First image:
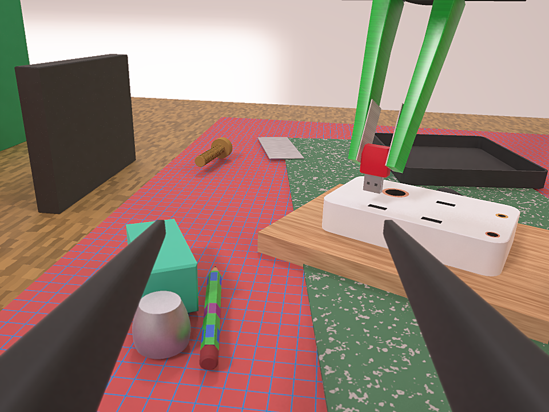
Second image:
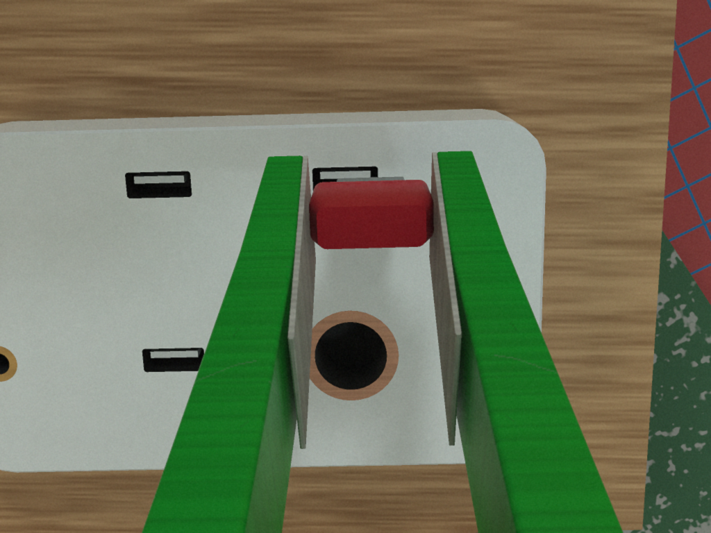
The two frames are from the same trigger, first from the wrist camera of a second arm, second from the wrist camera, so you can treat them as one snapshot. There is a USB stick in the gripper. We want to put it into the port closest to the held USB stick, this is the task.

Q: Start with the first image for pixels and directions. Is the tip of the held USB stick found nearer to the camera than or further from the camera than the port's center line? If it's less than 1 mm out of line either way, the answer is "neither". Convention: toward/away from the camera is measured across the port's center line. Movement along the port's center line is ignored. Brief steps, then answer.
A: Leading end at (372, 191), port at (377, 207)
Gap along the axis ≈ 10.2 mm
Pushed straight in, it lands at (370, 205)
Its miss has a component of 0.9 px further from the camera
Scale that way ≈ 0.53 px/mm
Offset = 0.9 / 0.53 = 1.7 mm
Answer: Further
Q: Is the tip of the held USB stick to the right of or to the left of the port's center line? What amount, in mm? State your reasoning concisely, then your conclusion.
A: Leading end at (372, 191), port at (377, 207)
Gap along the axis ≈ 10.2 mm
Pushed straight in, it lands at (370, 205)
Its miss has a component of 6.9 px to the left
Scale that way ≈ 1.53 px/mm
Offset = 6.9 / 1.53 = 4.5 mm
Answer: Left, 4.5 mm
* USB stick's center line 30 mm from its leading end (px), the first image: (377, 147)
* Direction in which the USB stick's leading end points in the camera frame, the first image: [-0.03, 0.93, 0.37]
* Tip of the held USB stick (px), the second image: (370, 189)
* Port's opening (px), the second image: (345, 180)
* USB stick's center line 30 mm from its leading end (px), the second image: (371, 226)
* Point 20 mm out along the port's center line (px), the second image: (342, 200)
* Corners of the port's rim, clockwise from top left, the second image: (312, 167), (378, 166), (378, 192), (313, 194)
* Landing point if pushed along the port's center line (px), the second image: (370, 180)
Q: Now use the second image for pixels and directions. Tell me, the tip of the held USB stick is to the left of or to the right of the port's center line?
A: Right
